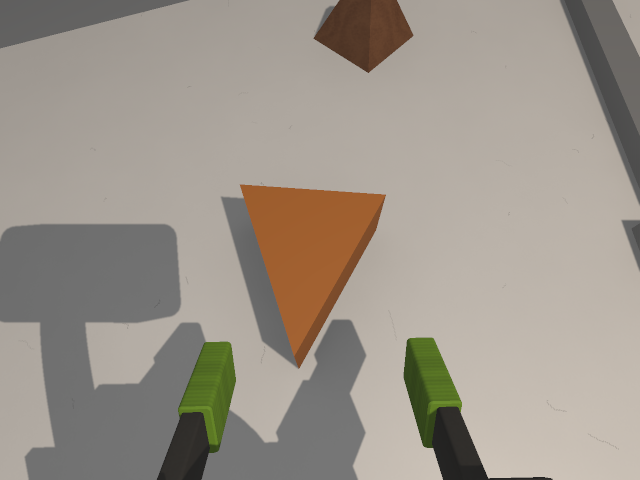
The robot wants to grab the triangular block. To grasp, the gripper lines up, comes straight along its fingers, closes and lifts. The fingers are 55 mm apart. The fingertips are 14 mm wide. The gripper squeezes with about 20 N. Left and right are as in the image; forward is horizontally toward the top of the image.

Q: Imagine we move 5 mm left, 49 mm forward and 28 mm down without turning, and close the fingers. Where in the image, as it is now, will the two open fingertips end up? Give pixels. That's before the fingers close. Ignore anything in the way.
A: (245, 256) and (369, 254)

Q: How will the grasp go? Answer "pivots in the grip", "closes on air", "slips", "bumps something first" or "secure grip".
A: secure grip
